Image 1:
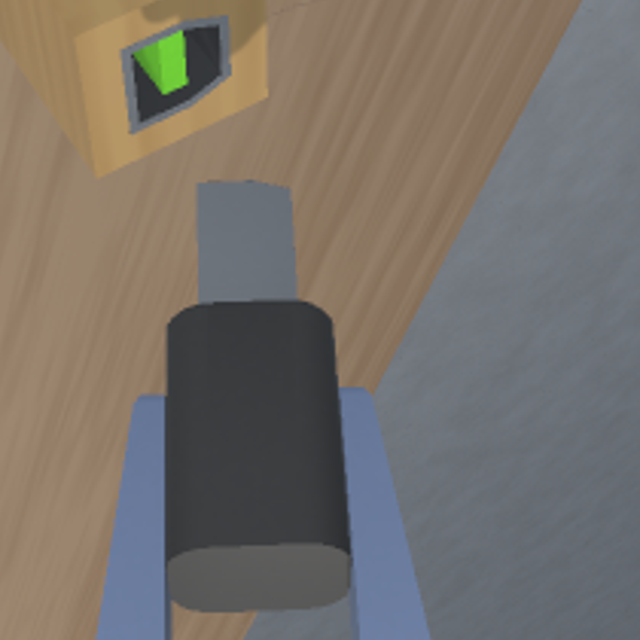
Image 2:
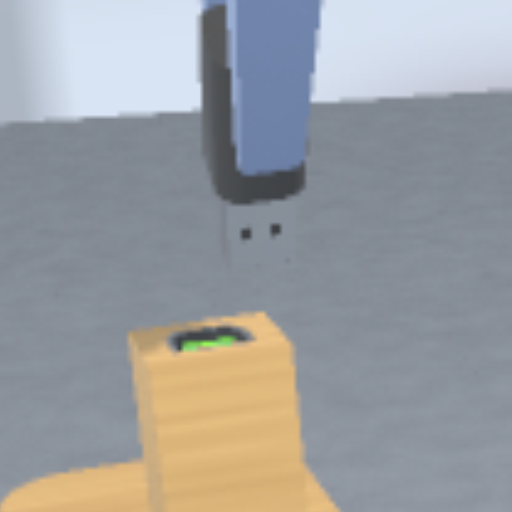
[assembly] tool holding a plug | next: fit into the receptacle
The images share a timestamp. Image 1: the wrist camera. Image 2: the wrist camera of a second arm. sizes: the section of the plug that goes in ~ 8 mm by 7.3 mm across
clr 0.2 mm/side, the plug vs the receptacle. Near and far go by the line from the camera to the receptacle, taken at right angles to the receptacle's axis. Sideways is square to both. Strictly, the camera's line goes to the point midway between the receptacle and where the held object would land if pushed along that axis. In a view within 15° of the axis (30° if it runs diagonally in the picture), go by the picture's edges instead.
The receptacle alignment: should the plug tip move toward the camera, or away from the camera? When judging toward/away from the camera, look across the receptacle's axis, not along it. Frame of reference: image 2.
toward
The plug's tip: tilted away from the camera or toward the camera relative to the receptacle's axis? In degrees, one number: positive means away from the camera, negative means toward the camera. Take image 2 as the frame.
29.1
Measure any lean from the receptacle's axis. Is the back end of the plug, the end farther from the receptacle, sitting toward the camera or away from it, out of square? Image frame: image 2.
Toward the camera
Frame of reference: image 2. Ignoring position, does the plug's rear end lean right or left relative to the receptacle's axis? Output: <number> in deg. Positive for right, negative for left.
3.7
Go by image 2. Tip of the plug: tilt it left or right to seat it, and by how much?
Right by 3.7°
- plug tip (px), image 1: [244, 209]
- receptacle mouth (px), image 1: [178, 69]
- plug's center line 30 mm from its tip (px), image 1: [258, 562]
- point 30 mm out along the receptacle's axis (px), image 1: [392, 345]
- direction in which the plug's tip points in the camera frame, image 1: [-0.03, -0.80, 0.60]
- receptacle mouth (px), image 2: [207, 337]
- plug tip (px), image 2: [254, 247]
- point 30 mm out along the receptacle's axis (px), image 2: [180, 90]
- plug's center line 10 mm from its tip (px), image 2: [254, 183]
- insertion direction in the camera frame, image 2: [0.09, 0.94, 0.33]
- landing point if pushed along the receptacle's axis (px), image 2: [262, 330]
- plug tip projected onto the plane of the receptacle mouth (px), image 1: [180, 124]
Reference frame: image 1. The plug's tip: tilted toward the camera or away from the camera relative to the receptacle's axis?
away
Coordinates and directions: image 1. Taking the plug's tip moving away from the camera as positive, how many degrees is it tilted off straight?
12.1°
